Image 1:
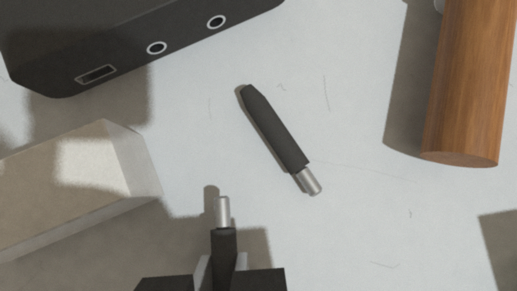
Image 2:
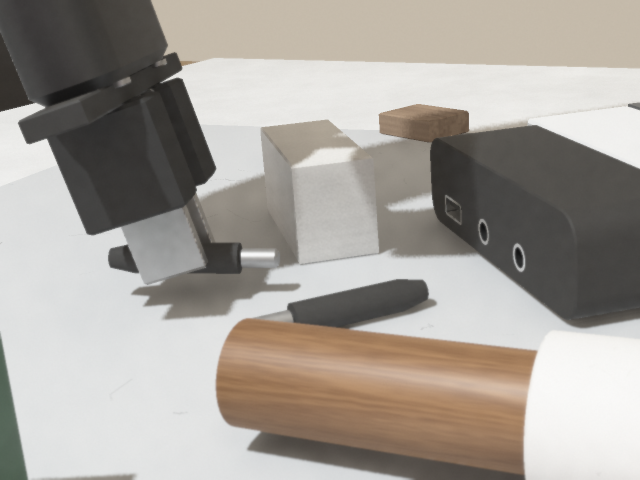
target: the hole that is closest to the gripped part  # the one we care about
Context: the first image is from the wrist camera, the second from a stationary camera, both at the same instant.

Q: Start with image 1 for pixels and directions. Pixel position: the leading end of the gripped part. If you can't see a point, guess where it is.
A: x=221, y=196

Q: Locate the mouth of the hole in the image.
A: x=156, y=48

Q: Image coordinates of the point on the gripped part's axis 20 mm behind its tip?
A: x=224, y=256

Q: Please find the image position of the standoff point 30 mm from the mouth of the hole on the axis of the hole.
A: x=187, y=118

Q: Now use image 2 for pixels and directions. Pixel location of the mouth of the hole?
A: x=483, y=231

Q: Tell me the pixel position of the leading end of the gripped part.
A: x=278, y=258

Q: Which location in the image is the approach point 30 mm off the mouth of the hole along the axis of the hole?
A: x=385, y=246

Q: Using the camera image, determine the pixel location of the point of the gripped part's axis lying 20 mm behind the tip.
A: x=208, y=258

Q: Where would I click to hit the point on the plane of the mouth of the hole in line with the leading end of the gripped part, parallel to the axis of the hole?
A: x=483, y=227

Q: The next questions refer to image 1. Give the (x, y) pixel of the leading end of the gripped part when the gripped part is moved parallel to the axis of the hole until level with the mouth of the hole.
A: x=155, y=46

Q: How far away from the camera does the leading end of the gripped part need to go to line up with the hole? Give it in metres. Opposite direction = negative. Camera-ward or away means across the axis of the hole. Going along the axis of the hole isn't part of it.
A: 0.0014

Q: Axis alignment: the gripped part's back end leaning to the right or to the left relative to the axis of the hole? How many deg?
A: 21° left

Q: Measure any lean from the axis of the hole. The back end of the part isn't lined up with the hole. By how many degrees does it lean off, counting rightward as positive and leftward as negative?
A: -21°
